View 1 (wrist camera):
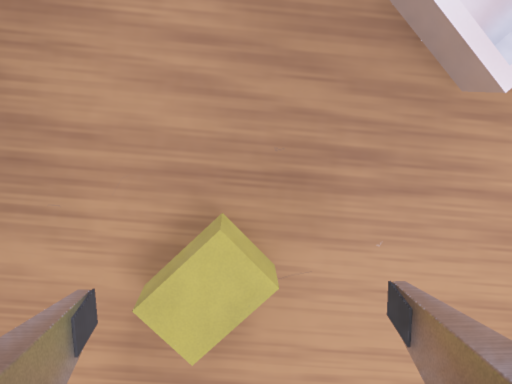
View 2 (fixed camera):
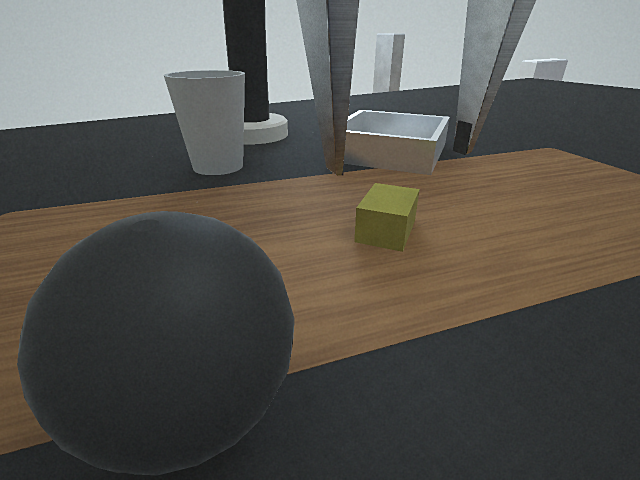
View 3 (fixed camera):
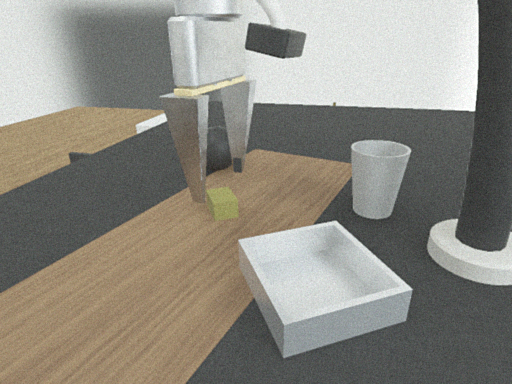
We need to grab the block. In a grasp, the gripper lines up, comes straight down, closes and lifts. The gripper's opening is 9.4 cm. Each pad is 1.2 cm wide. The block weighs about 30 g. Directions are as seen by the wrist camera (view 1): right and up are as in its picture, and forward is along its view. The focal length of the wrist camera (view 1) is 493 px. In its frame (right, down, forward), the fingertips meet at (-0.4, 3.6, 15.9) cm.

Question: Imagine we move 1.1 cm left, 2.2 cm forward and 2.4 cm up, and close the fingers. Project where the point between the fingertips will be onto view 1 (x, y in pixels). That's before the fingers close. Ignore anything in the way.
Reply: (215, 224)

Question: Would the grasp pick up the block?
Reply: No
